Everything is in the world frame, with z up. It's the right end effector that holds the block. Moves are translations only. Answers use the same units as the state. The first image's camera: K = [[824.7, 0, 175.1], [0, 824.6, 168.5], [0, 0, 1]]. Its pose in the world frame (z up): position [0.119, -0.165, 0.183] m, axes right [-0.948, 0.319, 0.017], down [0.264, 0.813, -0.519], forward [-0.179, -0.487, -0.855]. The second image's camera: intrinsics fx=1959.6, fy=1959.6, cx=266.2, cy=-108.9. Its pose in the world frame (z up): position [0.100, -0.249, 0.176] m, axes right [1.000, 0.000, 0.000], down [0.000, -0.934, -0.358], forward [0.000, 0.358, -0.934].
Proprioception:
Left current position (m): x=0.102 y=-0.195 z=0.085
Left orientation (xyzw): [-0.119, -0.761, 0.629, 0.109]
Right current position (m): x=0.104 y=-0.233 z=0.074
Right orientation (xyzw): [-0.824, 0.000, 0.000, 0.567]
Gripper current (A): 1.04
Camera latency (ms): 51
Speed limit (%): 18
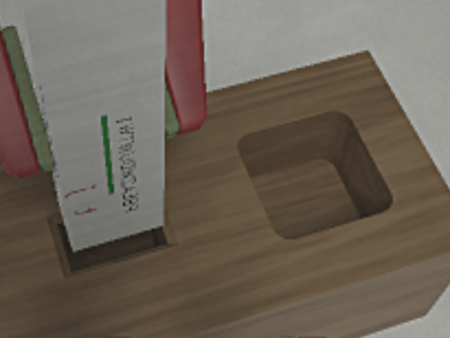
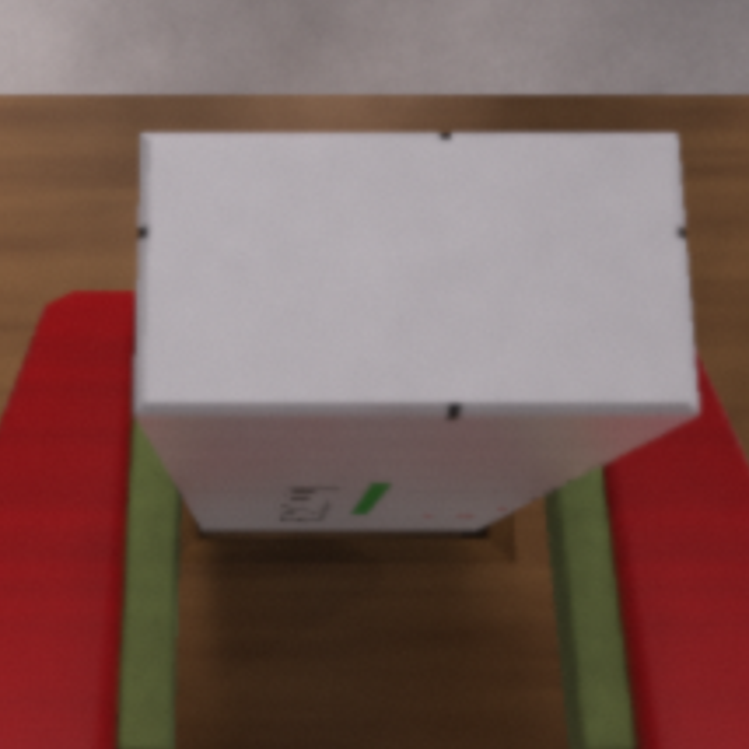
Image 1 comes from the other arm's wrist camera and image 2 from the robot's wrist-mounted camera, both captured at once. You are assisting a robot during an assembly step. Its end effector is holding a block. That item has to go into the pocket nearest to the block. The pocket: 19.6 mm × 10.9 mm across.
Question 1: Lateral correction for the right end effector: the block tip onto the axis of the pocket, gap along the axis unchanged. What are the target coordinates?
x=0.104 y=-0.232 z=0.074
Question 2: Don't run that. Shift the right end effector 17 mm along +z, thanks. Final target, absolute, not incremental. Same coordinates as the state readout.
x=0.104 y=-0.233 z=0.091
